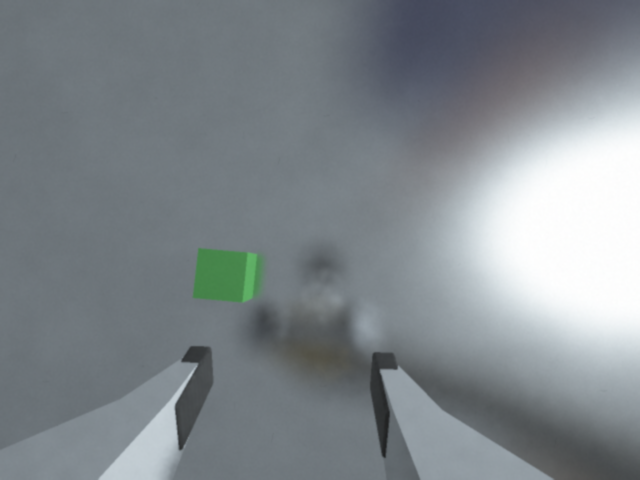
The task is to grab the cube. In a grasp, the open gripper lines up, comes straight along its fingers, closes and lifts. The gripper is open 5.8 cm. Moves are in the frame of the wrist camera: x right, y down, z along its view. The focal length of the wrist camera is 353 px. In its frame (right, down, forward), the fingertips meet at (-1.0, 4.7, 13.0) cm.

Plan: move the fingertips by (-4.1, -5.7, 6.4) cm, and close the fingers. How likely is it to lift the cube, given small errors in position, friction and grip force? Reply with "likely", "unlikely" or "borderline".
unlikely

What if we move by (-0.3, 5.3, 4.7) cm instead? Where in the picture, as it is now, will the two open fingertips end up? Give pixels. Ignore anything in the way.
(235, 437) and (351, 442)

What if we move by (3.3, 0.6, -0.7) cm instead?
(301, 390) and (468, 395)

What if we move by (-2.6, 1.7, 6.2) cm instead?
(200, 356) and (306, 360)

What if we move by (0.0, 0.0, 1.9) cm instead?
(226, 349) and (364, 353)

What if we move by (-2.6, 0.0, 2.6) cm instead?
(172, 344) and (303, 348)

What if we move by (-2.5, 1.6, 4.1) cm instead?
(187, 367) and (306, 372)

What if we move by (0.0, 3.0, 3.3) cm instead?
(234, 403) and (360, 408)

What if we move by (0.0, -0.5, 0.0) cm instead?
(213, 352) and (370, 358)
